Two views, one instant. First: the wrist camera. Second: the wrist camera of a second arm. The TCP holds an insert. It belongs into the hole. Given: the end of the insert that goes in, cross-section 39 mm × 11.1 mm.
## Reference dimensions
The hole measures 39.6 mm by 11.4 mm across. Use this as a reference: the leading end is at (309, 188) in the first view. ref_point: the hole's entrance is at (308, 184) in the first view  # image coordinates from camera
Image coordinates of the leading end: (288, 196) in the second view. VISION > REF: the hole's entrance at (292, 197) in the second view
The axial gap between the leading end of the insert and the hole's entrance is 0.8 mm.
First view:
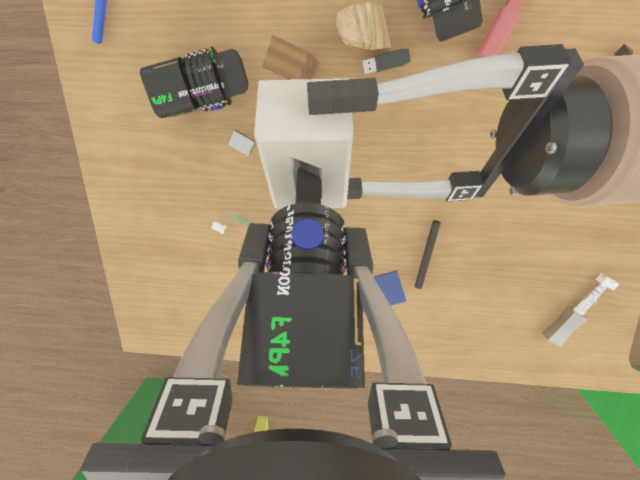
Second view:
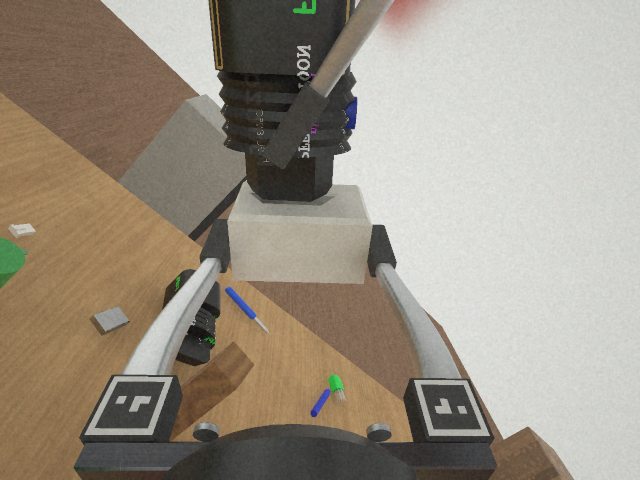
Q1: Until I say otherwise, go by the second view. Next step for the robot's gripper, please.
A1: Roll the insert 4° counterclockwise, as seen from its tail end. Move the insert 2.0 mm right. Then slide it straight in.
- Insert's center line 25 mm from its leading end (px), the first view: (307, 234)
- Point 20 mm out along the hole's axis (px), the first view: (308, 221)
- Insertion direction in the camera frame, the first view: [-0.01, -0.91, 0.42]
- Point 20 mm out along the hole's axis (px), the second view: (293, 154)
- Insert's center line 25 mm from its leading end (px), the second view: (287, 139)
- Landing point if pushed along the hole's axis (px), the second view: (288, 198)
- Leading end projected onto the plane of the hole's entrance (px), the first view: (309, 186)

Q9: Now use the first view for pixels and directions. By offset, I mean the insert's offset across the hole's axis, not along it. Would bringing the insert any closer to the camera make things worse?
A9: No

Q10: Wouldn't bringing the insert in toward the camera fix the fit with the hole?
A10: Yes
